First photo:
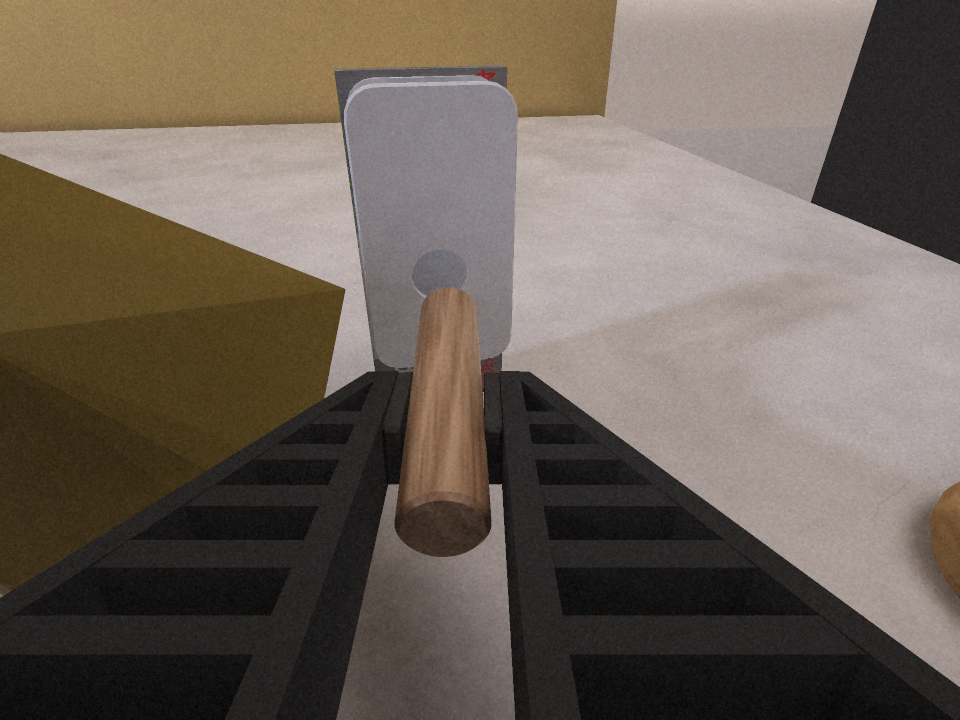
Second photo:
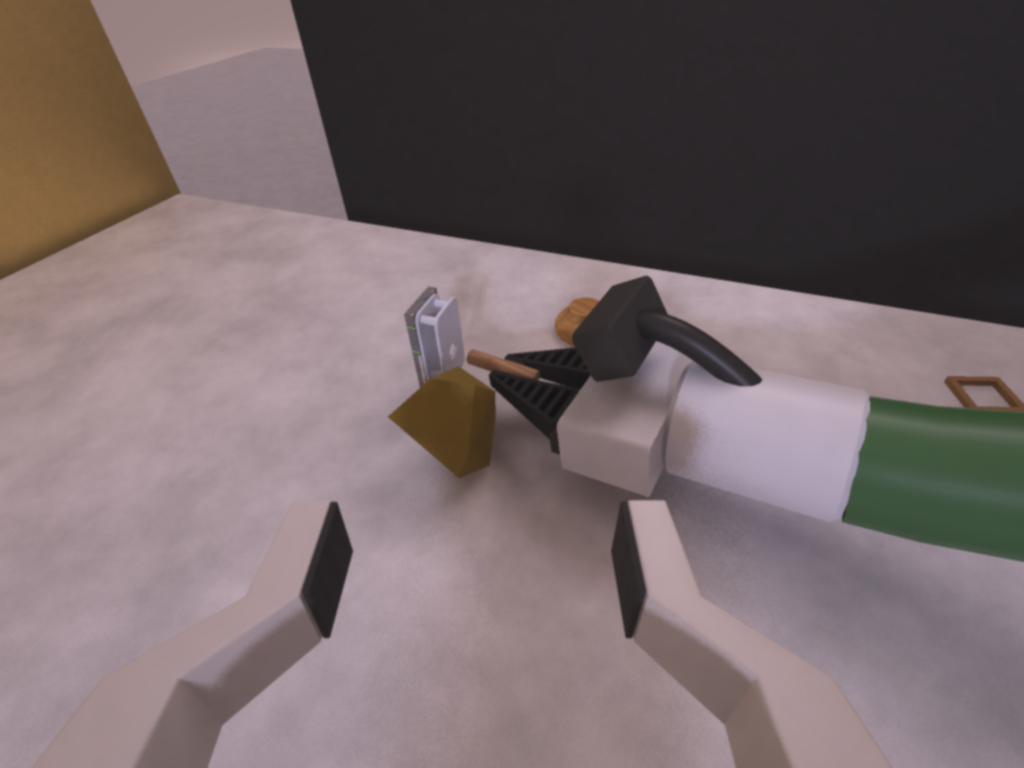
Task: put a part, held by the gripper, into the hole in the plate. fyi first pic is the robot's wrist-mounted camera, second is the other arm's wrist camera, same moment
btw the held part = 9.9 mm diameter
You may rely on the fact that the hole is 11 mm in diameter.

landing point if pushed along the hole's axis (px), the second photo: (453, 352)
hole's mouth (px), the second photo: (453, 351)
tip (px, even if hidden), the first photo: (449, 311)

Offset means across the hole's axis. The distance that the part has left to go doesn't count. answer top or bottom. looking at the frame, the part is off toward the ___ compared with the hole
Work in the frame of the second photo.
bottom

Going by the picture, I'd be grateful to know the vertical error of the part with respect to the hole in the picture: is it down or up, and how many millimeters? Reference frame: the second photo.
Down, 1.2 mm
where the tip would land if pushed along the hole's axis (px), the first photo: (441, 284)

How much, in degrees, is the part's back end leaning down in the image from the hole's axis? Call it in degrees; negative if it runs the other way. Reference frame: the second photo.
6

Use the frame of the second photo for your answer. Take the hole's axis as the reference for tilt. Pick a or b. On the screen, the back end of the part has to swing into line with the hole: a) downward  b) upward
b
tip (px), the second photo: (470, 356)
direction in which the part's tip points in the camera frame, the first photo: [-0.04, -0.54, 0.84]
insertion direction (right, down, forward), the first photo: [-0.18, -0.52, 0.84]
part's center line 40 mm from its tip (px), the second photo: (526, 375)
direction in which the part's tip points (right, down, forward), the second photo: [-0.88, -0.30, 0.37]
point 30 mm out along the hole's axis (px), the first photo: (465, 357)

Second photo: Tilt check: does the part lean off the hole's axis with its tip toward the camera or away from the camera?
away

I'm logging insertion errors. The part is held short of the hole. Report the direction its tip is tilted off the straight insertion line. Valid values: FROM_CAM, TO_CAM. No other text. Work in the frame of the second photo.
FROM_CAM
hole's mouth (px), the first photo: (440, 276)
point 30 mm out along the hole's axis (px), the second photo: (496, 359)

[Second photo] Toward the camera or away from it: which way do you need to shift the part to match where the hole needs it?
Toward

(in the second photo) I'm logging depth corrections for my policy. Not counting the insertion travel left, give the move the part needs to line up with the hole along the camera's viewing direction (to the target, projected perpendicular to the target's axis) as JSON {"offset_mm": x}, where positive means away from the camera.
{"offset_mm": -1.1}
